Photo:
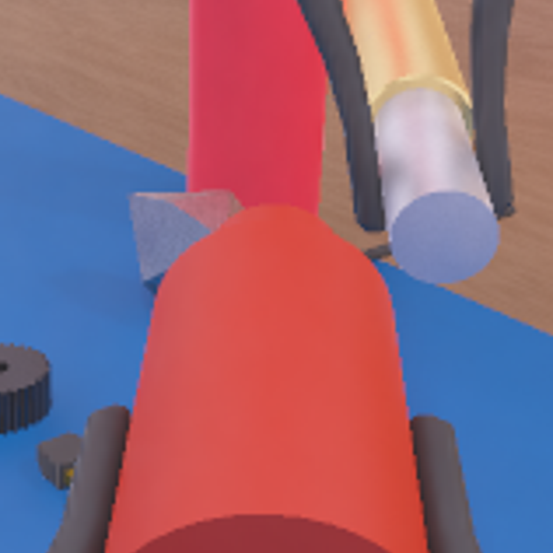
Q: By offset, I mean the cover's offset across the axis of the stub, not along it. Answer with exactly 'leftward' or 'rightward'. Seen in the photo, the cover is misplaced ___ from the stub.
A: leftward

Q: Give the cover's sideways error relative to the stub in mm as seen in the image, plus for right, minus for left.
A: -25 mm
